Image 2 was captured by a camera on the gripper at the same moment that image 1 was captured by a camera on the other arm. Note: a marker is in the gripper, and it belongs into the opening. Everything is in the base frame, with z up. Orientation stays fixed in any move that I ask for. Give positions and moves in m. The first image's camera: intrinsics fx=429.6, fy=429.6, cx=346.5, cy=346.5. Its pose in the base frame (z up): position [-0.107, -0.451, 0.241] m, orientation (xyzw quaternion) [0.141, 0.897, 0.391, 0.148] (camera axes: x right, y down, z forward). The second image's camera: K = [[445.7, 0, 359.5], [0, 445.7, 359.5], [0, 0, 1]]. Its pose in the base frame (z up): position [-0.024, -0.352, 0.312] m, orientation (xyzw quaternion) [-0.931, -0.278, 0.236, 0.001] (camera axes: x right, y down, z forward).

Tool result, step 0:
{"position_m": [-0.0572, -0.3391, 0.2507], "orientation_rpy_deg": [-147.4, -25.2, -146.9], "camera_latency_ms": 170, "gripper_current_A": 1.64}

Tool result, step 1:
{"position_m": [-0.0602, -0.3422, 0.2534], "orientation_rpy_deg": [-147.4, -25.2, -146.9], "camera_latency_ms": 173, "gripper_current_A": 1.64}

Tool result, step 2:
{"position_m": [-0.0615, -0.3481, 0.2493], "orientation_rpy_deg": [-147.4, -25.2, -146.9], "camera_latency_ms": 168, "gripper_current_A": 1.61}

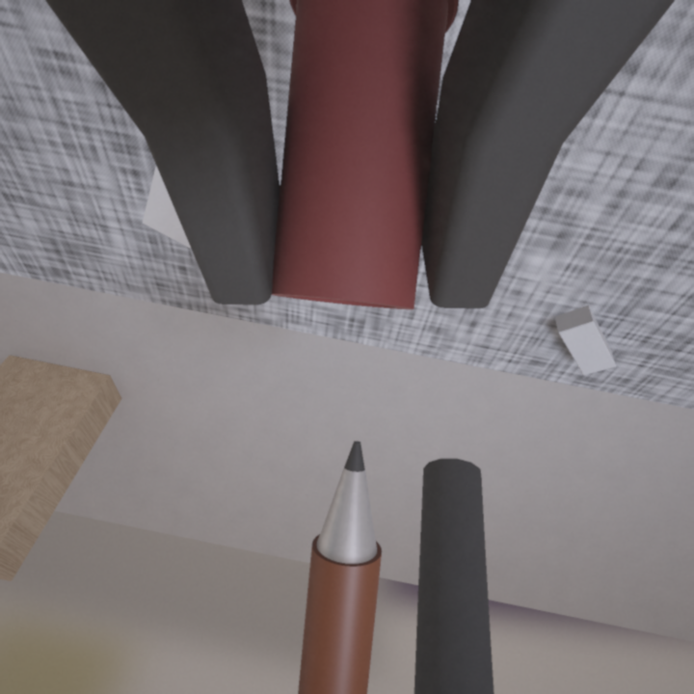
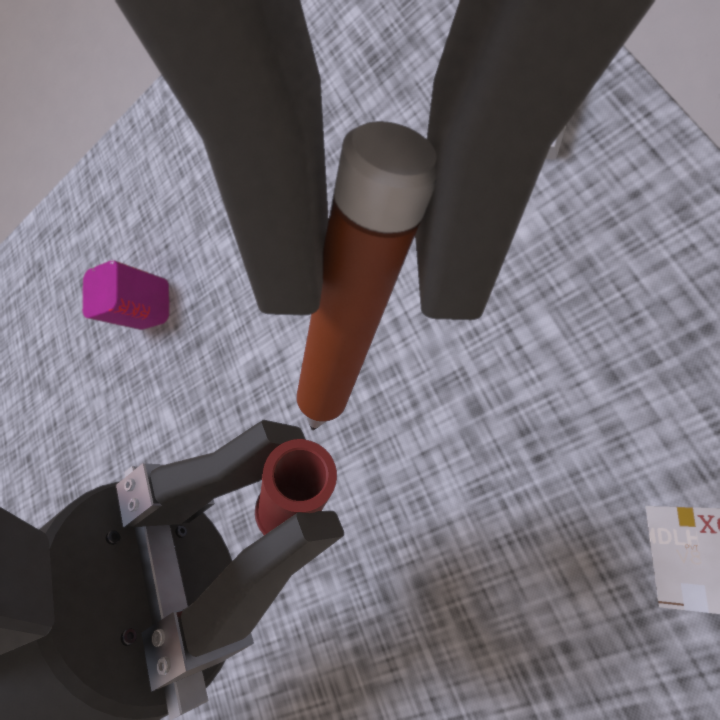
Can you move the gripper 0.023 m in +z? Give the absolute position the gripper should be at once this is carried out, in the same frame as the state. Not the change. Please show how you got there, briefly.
Now at [-0.0615, -0.3481, 0.2493]
Move by [0.0000, 0.0000, 0.0230]
x: -0.0615 + 0.0000 = -0.0615
y: -0.3481 + 0.0000 = -0.3481
z: 0.2493 + 0.0230 = 0.2723
Final answer: [-0.0615, -0.3481, 0.2723]

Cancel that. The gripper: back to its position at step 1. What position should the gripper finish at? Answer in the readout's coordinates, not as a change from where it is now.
[-0.0602, -0.3422, 0.2534]

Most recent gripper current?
1.61 A
